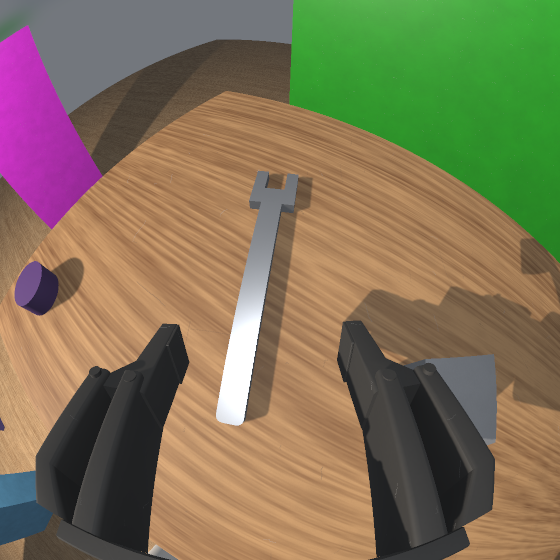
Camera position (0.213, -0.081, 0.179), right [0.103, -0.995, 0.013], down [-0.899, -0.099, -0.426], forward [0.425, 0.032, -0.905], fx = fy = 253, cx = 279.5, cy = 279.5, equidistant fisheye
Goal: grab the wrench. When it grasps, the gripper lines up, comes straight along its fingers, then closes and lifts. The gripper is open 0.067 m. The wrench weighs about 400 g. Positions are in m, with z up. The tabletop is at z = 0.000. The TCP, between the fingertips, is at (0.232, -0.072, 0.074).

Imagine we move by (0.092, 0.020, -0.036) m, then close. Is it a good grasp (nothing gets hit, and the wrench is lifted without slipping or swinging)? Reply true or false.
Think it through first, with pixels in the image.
Open fingertips: (207, 223) and (299, 220)
Their height above the table: 0.038 m
Way in: clear.
Between the pads: nothing. They close 0.024 m to the side of it.
Answer: false
